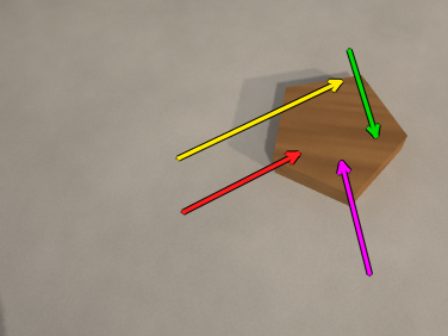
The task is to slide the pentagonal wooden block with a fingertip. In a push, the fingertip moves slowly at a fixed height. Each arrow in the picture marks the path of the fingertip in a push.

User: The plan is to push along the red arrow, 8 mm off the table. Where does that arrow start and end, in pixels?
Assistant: From (183, 212) to (297, 153)

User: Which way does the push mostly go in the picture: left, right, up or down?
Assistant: right

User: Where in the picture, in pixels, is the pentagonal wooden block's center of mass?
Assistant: (335, 135)

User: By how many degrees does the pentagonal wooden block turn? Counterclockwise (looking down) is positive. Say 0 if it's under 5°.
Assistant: 0
